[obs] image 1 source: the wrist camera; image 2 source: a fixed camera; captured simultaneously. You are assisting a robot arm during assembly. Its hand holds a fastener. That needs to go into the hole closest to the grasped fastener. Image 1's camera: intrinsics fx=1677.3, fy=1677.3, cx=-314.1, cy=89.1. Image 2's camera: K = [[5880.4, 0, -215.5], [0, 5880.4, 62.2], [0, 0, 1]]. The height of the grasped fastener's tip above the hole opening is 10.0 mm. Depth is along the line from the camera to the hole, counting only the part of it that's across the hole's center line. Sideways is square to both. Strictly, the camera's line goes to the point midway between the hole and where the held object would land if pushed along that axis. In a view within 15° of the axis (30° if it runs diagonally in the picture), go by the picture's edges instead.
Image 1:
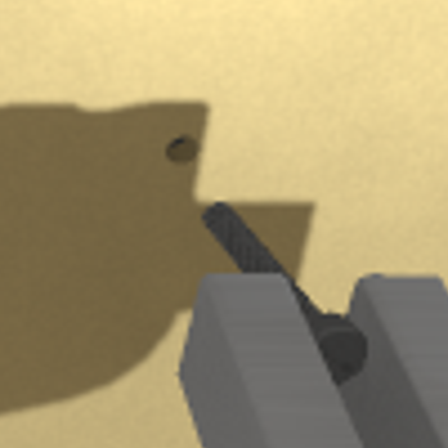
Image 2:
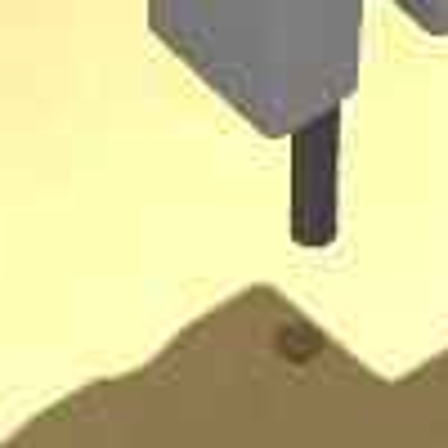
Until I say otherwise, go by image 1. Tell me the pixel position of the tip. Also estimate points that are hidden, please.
(217, 214)
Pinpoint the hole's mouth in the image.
(182, 150)
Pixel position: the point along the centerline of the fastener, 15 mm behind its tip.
(288, 301)
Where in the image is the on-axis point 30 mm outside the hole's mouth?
(289, 351)
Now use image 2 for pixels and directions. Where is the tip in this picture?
(313, 234)
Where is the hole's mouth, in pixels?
(298, 342)
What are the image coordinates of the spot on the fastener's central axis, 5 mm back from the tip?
(314, 170)
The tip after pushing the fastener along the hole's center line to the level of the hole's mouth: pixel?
(308, 344)
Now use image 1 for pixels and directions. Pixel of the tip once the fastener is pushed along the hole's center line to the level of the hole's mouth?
(185, 155)
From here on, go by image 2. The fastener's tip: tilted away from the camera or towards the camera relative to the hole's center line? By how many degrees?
8 degrees towards
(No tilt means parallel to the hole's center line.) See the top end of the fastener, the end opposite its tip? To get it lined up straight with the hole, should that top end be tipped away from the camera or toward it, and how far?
Toward the camera, 8 degrees.
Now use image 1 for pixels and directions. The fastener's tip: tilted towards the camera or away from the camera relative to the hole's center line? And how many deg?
3 degrees away
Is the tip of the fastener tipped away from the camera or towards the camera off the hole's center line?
Away
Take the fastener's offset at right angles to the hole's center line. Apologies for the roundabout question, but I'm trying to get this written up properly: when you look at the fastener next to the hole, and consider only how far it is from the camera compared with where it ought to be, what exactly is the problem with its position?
It's too far from the camera
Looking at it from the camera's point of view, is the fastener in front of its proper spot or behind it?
behind
